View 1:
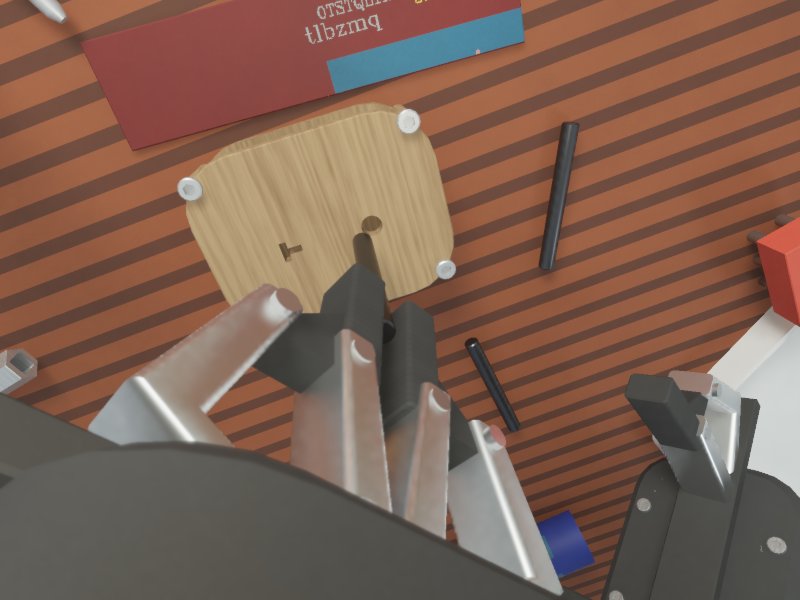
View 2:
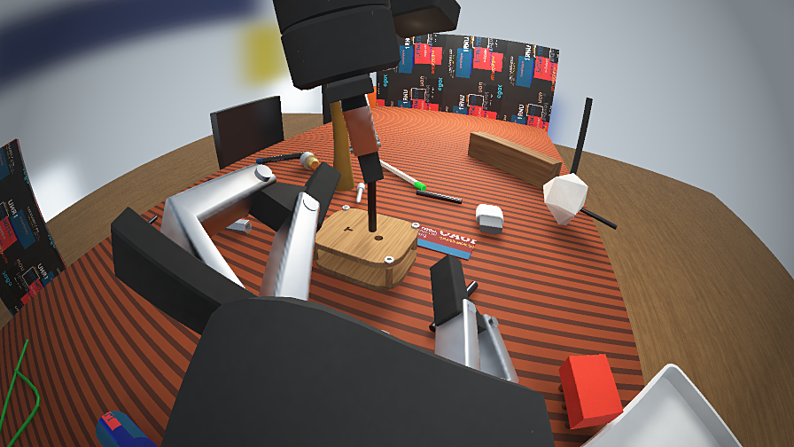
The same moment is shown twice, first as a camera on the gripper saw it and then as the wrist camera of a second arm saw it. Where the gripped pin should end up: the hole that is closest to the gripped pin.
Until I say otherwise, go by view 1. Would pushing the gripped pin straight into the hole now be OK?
No. Move the gripped pin 3.9 mm right and 1.9 mm toward the camera. Then guide it straight in.

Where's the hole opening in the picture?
(371, 225)

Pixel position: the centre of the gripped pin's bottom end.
(362, 241)

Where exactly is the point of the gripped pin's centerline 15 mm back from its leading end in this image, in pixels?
(366, 260)

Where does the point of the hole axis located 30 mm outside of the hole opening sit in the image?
(381, 263)

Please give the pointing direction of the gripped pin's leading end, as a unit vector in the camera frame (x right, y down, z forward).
[-0.14, -0.45, 0.88]

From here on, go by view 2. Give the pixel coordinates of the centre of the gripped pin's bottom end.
(372, 230)

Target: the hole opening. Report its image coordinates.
(378, 238)

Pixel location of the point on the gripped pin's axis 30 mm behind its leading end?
(371, 192)

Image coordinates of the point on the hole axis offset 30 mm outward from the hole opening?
(378, 201)

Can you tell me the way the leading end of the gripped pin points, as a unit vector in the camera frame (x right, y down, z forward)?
[-0.04, 0.85, 0.53]

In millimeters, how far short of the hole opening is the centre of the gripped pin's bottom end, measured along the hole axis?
6.3 mm

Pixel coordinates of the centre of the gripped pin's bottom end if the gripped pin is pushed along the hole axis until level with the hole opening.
(372, 237)

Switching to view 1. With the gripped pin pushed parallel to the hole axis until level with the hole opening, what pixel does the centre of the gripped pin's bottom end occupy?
(360, 234)

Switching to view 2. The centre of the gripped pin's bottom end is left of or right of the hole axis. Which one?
Left

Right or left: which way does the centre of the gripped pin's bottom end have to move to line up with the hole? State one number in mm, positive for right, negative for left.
4.3
